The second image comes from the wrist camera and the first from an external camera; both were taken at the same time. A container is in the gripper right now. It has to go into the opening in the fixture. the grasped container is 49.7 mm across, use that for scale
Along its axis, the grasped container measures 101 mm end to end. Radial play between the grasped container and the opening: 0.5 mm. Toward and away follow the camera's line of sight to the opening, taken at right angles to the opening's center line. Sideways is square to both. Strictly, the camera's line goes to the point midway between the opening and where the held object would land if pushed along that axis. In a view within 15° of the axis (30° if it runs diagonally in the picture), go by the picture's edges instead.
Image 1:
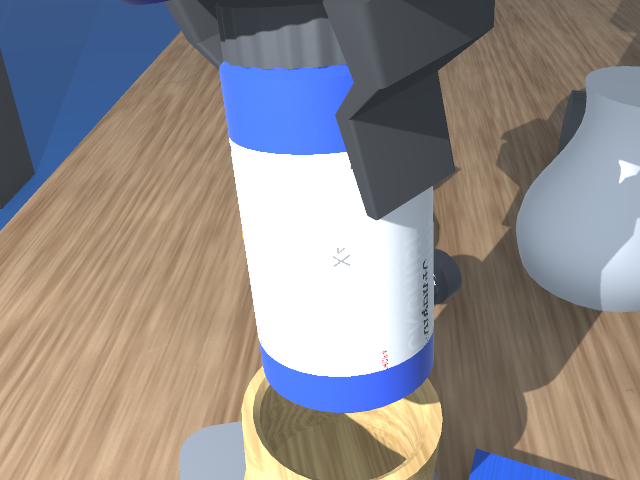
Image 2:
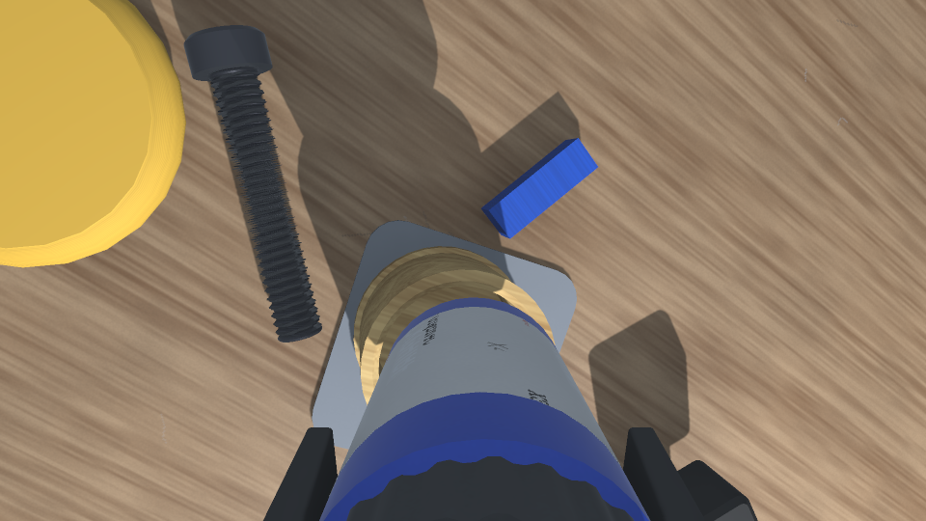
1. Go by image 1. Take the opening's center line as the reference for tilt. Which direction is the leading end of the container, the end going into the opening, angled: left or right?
right
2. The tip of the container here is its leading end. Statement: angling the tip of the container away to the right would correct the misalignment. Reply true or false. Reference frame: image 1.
false
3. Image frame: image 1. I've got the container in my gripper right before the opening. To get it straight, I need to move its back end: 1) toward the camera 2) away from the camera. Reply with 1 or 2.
1
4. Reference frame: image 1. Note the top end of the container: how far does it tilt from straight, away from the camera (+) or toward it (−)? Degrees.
8.9°
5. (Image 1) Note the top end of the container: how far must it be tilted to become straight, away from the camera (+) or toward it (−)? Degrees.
-8.9°
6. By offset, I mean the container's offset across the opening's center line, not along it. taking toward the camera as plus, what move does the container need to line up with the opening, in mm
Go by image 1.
+1.0 mm
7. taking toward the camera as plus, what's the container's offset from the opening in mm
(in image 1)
-1.0 mm
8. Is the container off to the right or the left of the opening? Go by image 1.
It's off to the right.
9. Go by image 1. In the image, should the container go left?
Yes
